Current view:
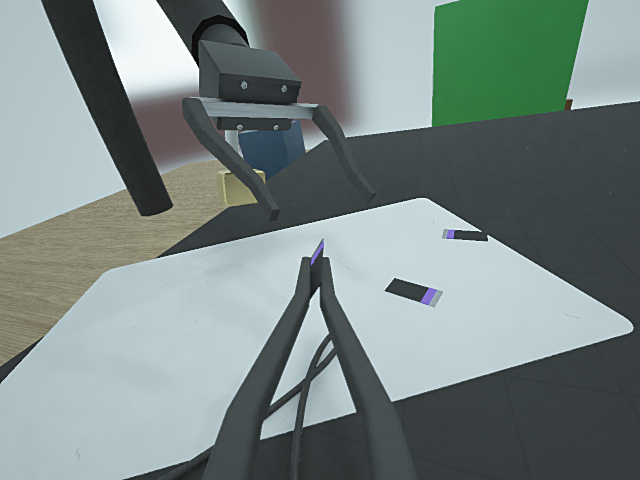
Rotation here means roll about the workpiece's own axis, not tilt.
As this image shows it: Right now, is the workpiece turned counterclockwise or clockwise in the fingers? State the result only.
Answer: clockwise

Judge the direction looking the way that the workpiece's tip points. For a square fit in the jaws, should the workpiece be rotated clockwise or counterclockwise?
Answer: counterclockwise

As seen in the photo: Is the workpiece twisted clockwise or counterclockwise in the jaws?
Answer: clockwise
